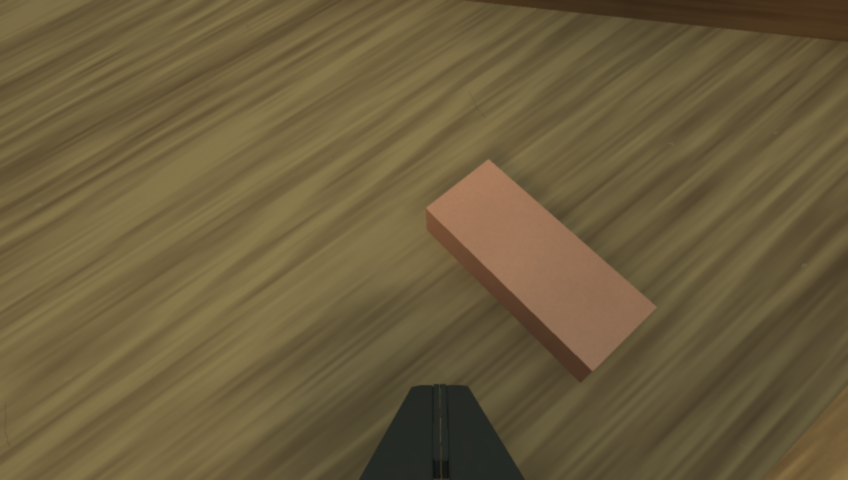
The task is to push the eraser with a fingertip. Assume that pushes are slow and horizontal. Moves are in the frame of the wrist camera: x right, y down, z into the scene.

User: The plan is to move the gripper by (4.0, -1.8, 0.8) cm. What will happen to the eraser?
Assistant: It slides, and turns counterclockwise by about 25° (seen from above).
